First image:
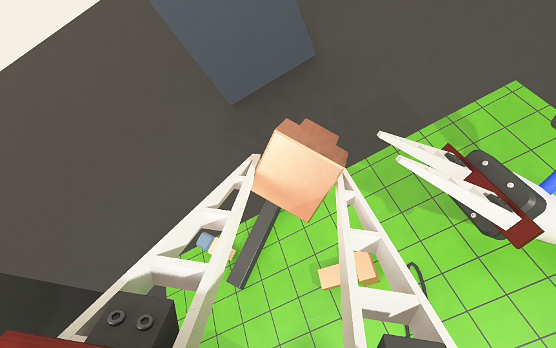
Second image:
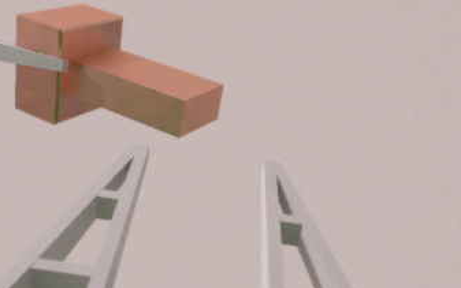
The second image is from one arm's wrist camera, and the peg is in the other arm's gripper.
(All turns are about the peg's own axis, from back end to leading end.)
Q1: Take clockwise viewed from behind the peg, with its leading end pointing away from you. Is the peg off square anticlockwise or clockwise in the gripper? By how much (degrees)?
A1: Clockwise, 19°
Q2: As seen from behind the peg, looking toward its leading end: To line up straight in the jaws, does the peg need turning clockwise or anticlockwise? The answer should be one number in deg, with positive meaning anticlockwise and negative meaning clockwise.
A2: 19
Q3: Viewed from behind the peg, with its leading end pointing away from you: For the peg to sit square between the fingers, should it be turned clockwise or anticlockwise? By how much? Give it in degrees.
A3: Anticlockwise, 19°
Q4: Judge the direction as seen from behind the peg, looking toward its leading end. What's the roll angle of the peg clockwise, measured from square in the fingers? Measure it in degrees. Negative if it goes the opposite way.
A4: 19
